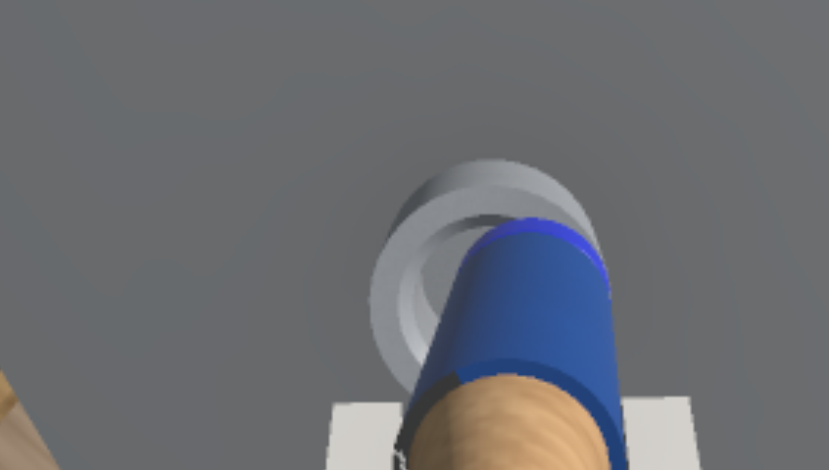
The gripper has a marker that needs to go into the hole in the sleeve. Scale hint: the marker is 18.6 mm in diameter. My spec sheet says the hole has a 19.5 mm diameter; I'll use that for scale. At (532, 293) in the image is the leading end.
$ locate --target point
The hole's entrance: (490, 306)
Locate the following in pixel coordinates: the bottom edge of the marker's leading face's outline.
(531, 361)
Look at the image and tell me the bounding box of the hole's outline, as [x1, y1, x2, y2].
[412, 229, 568, 382]
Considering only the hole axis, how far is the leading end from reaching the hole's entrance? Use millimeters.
Can't tell exactly when looking along the axis: probably 1 to 22 mm. A side view would help.
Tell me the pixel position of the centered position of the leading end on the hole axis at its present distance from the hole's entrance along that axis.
(490, 318)
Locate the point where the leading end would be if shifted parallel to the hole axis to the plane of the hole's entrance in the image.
(531, 282)
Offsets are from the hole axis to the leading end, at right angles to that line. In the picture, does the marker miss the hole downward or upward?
It misses upward in the picture.
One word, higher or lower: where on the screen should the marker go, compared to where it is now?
lower
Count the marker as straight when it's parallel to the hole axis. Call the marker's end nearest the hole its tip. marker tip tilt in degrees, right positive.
2
